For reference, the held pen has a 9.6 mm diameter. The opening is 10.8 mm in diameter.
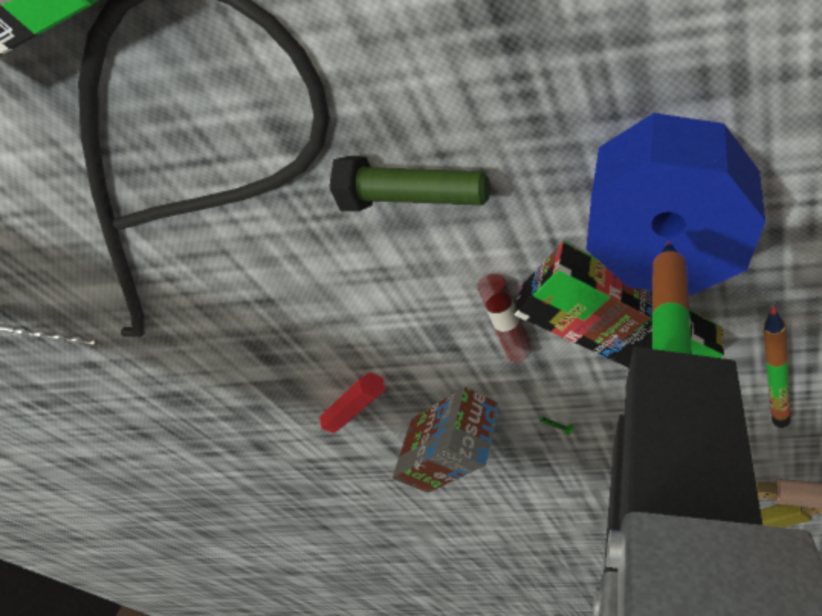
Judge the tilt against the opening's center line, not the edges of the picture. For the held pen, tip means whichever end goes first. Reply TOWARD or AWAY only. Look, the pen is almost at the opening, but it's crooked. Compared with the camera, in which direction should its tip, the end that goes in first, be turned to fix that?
TOWARD

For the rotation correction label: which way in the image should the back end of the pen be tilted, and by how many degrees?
Left, 2°

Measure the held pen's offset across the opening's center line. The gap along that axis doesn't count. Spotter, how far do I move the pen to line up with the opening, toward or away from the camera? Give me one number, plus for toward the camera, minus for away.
-1.7 mm

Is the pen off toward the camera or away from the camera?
toward the camera
